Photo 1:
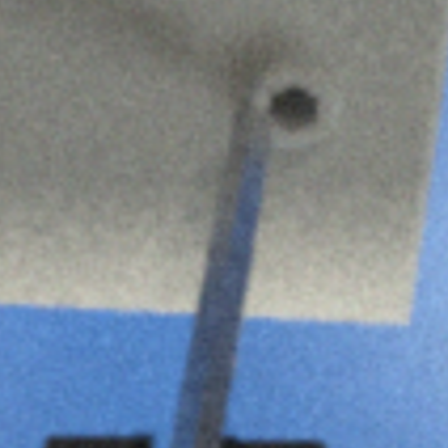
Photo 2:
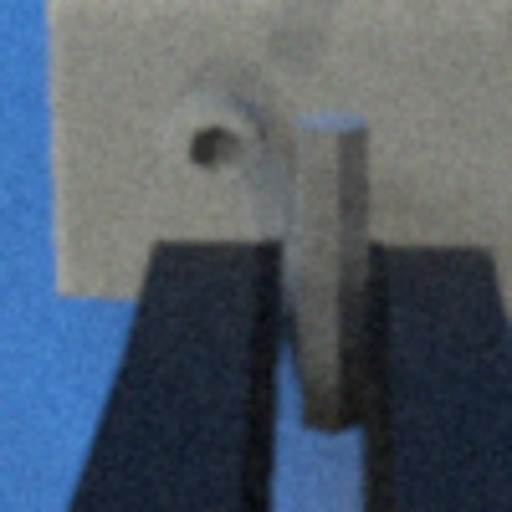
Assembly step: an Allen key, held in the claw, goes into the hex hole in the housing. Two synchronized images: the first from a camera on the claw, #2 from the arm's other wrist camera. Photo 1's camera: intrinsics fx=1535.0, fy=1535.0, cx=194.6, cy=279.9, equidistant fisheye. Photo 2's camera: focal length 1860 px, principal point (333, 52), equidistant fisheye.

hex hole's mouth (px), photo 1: (293, 109)
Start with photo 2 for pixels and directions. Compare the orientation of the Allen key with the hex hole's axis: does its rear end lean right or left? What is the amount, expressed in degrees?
right, 6.3°
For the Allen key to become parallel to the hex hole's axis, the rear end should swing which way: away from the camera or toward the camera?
away
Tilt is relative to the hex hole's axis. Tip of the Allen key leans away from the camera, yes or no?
Yes
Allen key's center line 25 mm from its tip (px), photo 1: (205, 395)
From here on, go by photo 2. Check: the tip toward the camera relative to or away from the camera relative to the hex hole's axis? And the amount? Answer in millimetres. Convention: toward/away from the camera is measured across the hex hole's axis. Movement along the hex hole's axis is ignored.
toward, 0.5 mm
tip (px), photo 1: (254, 121)
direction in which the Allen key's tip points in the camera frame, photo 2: [-0.14, -0.23, 0.96]
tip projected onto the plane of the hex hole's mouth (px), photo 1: (254, 111)
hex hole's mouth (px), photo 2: (215, 149)
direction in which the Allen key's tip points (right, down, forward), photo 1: [0.15, -0.77, 0.62]
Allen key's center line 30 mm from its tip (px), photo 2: (311, 324)
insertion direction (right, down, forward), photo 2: [0.01, -0.53, 0.85]
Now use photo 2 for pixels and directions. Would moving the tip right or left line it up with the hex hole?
left
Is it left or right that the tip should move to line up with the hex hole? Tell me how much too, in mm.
left, 2.9 mm
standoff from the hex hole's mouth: 1.6 mm
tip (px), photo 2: (256, 160)
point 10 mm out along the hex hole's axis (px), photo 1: (300, 172)
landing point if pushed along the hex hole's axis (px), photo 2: (257, 146)
